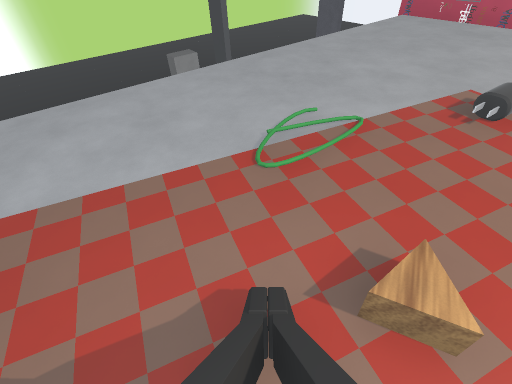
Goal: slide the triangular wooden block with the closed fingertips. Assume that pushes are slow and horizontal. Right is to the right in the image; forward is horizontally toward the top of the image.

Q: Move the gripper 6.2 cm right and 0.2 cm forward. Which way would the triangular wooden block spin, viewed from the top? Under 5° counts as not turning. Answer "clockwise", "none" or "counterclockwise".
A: counterclockwise

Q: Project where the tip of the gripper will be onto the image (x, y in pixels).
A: (394, 301)

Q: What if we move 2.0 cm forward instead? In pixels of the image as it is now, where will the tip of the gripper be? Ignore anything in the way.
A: (265, 271)

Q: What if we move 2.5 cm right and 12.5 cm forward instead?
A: (293, 159)
